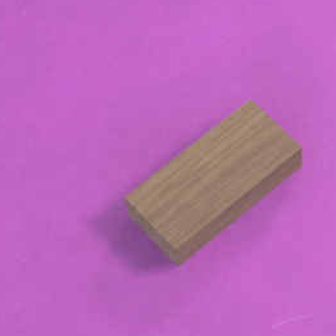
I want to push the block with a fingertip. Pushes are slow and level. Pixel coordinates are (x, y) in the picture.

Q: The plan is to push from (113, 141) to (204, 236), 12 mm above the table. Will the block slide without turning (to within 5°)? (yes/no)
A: no
